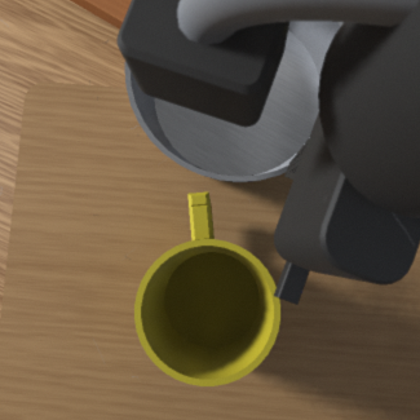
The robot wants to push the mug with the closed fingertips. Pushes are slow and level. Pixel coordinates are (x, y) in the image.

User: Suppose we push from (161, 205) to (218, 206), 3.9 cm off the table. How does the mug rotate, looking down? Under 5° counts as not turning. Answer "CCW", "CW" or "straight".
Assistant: CW
